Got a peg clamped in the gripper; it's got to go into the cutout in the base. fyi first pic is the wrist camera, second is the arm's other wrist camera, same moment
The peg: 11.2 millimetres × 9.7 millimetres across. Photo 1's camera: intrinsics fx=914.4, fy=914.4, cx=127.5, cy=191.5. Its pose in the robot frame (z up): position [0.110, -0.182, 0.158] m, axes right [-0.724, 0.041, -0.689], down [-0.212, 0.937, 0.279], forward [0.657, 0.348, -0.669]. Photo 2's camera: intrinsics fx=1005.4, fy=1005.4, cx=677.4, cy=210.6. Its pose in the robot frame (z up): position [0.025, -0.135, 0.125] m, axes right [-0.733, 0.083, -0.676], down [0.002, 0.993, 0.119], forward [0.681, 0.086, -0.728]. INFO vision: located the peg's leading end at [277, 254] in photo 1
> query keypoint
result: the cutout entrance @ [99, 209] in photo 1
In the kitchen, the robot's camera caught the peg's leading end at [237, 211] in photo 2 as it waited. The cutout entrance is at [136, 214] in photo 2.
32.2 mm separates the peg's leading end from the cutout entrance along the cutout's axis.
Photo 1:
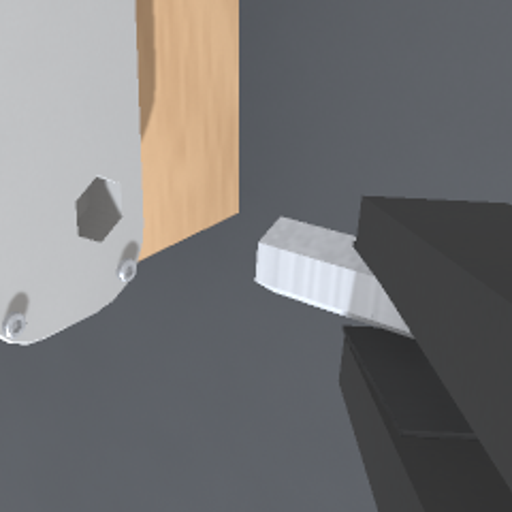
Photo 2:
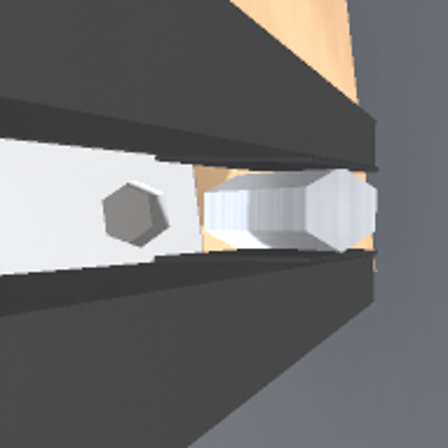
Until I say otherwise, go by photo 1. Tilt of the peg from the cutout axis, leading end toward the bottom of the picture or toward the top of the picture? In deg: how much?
0°

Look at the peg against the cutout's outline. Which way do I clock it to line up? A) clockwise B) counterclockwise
B

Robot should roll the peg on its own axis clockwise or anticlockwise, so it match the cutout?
anticlockwise
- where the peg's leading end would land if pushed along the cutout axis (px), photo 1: [113, 204]

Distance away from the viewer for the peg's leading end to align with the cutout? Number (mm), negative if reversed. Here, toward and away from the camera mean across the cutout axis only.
-2.8

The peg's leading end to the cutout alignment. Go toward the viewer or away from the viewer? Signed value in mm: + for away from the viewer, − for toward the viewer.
-2.8

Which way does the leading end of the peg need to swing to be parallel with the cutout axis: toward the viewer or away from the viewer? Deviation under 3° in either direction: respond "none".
none
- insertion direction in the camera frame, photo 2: [-0.73, 0.00, 0.68]
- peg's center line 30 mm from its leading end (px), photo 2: [335, 209]
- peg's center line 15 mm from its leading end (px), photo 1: [372, 283]
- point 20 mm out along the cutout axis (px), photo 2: [183, 214]
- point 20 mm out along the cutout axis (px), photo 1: [195, 240]
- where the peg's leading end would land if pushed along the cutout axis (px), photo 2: [156, 212]
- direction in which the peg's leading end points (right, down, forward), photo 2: [-0.73, 0.01, 0.69]
